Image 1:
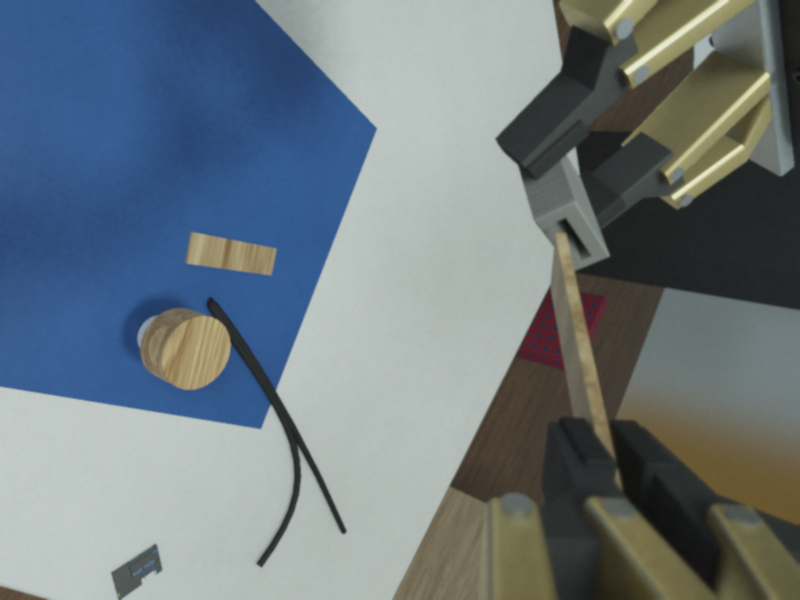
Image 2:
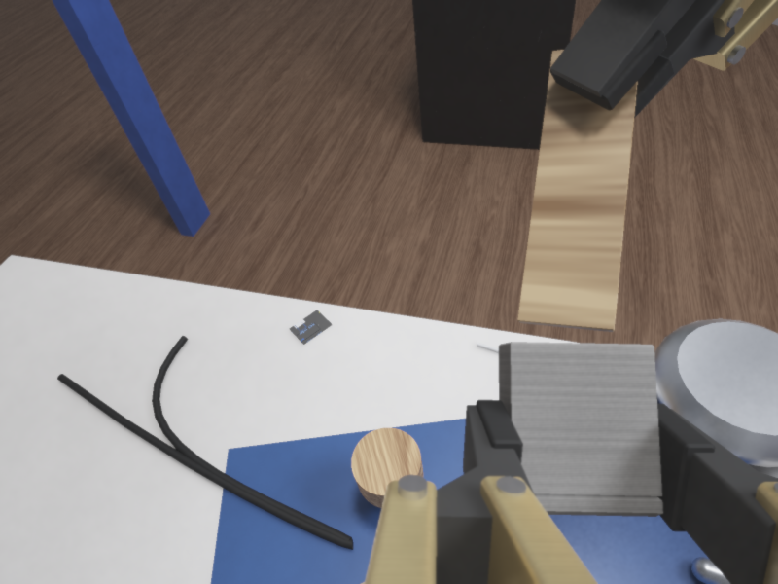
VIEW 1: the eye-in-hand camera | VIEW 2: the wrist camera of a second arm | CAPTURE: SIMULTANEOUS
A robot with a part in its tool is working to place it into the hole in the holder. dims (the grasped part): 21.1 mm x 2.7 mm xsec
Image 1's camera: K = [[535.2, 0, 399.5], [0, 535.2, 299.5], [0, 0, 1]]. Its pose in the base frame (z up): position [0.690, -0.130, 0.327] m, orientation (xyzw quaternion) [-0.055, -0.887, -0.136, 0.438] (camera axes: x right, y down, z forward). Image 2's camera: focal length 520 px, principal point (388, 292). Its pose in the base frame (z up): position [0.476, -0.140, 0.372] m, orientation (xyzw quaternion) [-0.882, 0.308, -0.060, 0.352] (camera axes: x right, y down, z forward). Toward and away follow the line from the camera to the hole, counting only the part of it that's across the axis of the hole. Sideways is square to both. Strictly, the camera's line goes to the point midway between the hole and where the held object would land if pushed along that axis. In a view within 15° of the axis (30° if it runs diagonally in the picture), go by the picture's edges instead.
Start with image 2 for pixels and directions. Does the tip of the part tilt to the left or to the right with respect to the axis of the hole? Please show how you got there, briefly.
Tip at (564, 326)
50 mm back along its center line: (586, 130)
If it were straight, that would be at (558, 123)
The difference has a component of 27.8 px to the right
At about 4.31 px/mm, that's 27.8 / 4.31 = 6.5 mm
Its rear end leans asin(6.5 / 50) = 7° that way, so its tip points to the left
Answer: left
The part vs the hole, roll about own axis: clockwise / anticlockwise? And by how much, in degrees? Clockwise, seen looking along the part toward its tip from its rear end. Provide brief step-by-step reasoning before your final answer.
Across its tip, its midline runs from (518, 322) to (613, 331)
Matched to the hole, that would run from (519, 318) to (609, 334)
So it's rolled about 27° clockwise
Answer: 27° clockwise
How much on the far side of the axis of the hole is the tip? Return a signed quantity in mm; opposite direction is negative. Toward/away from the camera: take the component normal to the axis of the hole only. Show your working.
Image 2: tip at (564, 326), hole at (572, 344)
Image 1: tip at (557, 259), hole at (573, 240)
Let g be the gap along the axis, d the offset away from image 2's camera, and s the offset to the right in image 2
s ≈ -1.6 mm
In image 2 it looks 4.1 mm out along the axis: 1.0 g - 0.05 d = 4.1
In image 1 it looks -5.9 mm across the axis (right is positive): -0.98 d + 0.18 s = -5.9
Solving: g = 4.4 mm, d = 5.7 mm
Answer: +5.7
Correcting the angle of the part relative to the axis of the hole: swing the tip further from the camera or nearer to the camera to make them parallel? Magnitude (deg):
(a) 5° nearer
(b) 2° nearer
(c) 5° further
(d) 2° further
c
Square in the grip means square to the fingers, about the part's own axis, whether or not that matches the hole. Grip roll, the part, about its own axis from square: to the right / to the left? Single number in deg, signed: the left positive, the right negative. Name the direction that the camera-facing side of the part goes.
-10
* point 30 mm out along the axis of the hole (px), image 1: (604, 330)
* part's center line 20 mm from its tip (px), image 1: (568, 315)
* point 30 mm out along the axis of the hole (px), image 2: (568, 212)
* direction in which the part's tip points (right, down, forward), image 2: [-0.17, 0.97, -0.18]
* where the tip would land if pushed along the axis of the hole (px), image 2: (564, 345)
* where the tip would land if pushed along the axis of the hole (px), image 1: (553, 248)
